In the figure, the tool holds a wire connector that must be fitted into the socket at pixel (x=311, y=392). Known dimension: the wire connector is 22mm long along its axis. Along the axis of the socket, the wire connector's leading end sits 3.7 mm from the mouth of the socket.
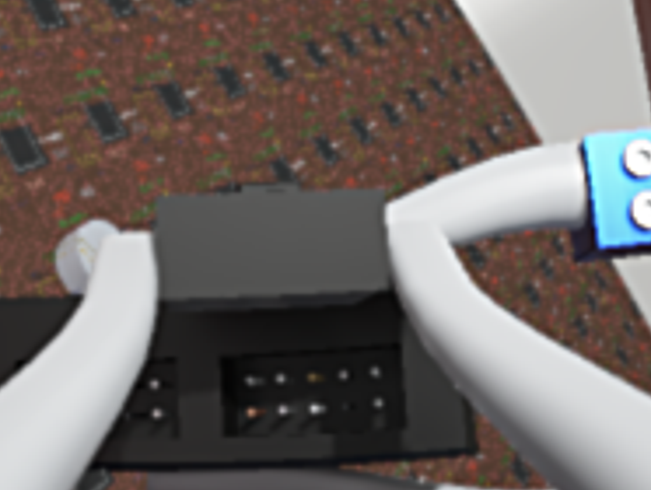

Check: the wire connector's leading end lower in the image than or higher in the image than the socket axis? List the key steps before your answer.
Leading end at [259, 267], socket at [311, 392]
Gap along the axis ≈ 3.7 mm
Pushed straight in, it lands at [265, 270]
Its miss has a component of 121.8 px up in the image
Scale that way ≈ 7.49 px/mm
Offset = 121.8 / 7.49 = 16.3 mm
Answer: Higher
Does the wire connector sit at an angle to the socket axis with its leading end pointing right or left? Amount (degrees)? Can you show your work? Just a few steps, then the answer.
Leading end at [259, 267]
20 mm back along its center line: [272, 245]
If it were straight, that would be at [219, 241]
The difference has a component of 51.3 px right
At about 8.79 px/mm, that's 51.3 / 8.79 = 5.8 mm
Its rear end leans asin(5.8 / 20) = 17° that way, so its leading end points left
Answer: Left, 17°
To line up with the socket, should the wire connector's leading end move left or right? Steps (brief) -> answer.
Leading end at [259, 267], socket at [311, 392]
Gap along the axis ≈ 3.7 mm
Pushed straight in, it lands at [265, 270]
Its miss has a component of 46.4 px left
Scale that way ≈ 7.47 px/mm
Offset = 46.4 / 7.47 = 6.2 mm
Answer: Right
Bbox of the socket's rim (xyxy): [219, 343, 407, 438]
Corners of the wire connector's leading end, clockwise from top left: [165, 228], [347, 222], [353, 303], [168, 311]
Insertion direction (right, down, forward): [0.16, 0.36, 0.92]
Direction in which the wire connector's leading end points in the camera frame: [-0.14, 0.34, 0.93]
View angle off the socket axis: 10°
